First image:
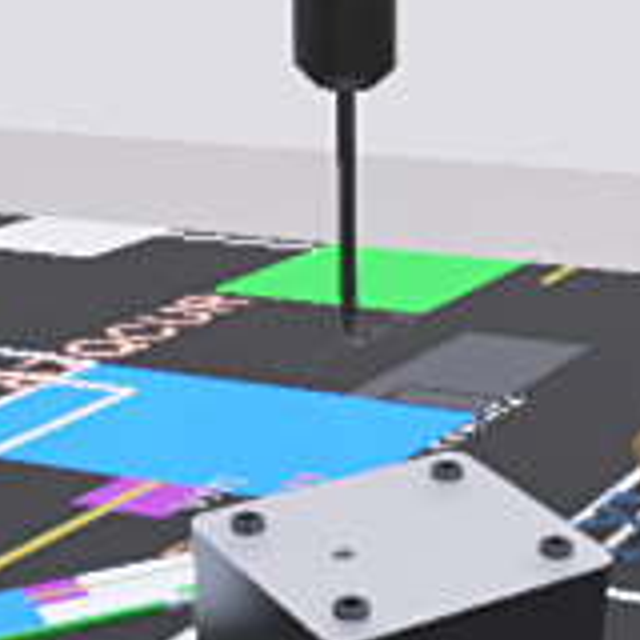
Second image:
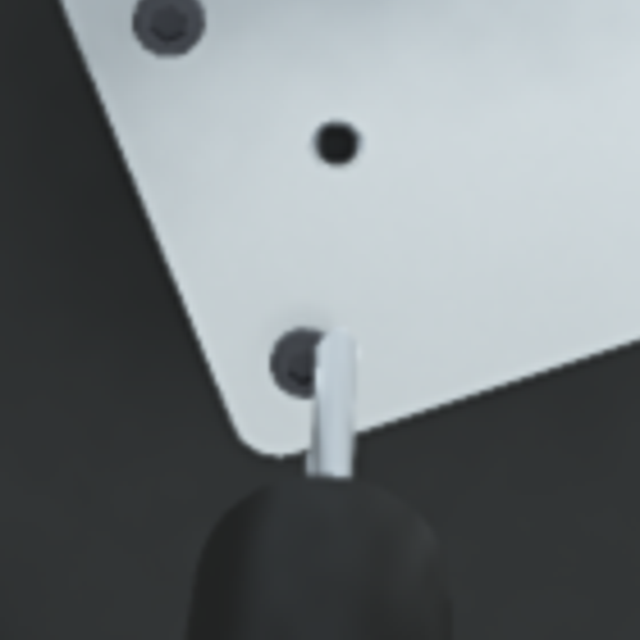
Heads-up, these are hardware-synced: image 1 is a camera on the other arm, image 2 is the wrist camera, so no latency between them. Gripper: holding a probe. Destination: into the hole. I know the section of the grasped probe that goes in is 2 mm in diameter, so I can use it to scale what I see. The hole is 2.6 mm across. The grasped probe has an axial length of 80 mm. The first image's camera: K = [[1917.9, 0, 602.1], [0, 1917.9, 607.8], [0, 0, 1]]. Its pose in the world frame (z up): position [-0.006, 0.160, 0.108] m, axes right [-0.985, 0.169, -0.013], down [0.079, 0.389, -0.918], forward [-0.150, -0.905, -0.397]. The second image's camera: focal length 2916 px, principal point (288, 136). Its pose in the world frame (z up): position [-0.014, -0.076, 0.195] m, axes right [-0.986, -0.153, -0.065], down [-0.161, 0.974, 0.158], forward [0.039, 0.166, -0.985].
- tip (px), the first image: (348, 336)
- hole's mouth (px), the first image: (343, 552)
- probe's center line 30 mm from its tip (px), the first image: (345, 56)
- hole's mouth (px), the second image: (337, 146)
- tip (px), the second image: (339, 329)
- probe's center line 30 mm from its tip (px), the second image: (321, 599)
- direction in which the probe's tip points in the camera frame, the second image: [0.04, -0.30, 0.95]
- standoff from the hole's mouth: 27.2 mm
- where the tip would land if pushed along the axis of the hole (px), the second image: (337, 162)
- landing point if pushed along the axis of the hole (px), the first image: (345, 556)
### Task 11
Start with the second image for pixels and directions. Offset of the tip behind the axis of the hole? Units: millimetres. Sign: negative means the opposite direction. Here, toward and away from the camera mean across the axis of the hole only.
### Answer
1.0
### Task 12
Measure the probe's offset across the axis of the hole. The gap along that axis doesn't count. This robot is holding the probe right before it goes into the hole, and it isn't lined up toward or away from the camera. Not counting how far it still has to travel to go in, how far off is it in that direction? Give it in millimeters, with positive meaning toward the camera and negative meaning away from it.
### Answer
-1.0 mm
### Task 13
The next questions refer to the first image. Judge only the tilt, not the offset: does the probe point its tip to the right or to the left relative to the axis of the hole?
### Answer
right
